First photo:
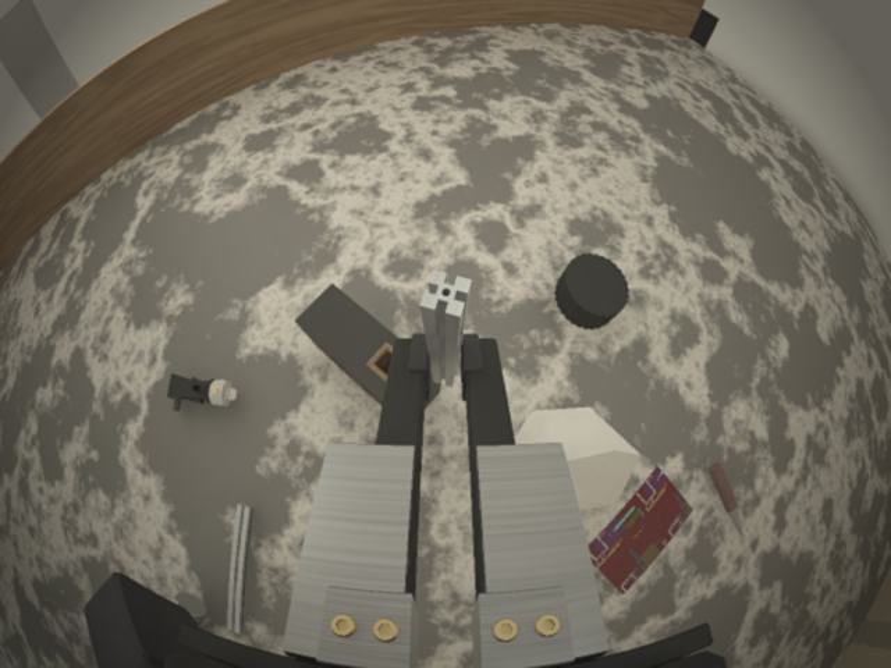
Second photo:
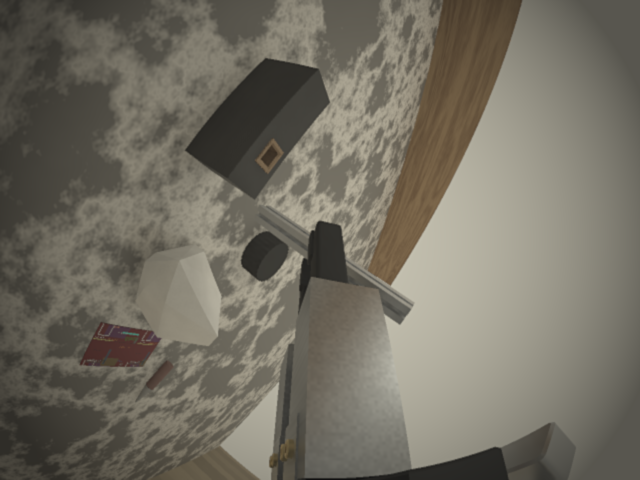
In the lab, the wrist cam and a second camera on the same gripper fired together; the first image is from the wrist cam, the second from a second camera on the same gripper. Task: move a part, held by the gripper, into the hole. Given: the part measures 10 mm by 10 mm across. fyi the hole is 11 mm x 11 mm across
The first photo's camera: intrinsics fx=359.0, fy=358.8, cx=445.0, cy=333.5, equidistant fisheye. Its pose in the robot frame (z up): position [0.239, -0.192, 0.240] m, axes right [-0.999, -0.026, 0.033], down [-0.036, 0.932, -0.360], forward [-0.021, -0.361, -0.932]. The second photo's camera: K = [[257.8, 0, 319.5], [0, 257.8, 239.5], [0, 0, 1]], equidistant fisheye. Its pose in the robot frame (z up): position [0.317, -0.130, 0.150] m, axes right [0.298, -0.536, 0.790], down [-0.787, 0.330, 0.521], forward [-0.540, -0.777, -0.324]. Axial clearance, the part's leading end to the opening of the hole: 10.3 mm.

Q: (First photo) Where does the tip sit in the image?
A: [445, 375]
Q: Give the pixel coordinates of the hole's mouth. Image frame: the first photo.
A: [387, 362]
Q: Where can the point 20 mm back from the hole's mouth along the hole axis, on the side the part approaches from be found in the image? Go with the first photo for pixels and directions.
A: [382, 351]
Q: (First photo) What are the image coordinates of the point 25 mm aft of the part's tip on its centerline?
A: [445, 364]
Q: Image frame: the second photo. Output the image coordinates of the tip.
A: [261, 212]
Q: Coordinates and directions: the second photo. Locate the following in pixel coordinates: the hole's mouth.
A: [270, 156]
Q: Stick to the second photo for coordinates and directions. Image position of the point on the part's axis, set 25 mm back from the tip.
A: [290, 232]
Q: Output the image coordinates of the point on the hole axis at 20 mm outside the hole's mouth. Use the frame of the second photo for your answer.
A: [295, 169]
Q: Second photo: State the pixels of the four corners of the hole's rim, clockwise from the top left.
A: [272, 145], [279, 154], [269, 168], [261, 159]
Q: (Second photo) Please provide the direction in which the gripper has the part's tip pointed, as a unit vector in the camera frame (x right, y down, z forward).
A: [-0.76, -0.51, 0.39]
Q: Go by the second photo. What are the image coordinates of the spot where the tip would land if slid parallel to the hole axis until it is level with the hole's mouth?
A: [250, 204]
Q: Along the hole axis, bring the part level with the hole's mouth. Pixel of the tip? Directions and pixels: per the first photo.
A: [445, 380]
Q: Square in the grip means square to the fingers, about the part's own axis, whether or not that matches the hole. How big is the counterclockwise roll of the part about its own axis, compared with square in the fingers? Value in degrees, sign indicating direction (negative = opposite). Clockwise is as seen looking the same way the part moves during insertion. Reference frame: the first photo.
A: -17
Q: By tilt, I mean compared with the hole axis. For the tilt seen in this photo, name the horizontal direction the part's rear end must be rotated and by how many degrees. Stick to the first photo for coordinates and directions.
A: Right, 2°
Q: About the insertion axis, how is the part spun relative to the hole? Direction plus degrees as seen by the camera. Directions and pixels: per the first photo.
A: CCW 23°
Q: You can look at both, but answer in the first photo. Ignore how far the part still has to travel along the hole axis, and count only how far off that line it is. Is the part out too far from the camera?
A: No
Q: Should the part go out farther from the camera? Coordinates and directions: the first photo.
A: Yes
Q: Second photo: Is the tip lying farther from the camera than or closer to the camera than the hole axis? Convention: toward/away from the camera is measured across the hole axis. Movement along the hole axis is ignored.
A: Farther
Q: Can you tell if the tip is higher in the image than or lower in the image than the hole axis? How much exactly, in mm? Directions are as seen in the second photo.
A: 32.1 mm lower
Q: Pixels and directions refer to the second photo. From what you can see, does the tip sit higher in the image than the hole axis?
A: No
